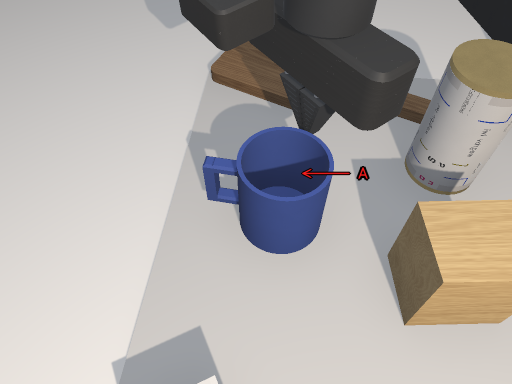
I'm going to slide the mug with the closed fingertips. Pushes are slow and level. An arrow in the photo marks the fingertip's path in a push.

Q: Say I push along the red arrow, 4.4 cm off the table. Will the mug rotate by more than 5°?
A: Yes
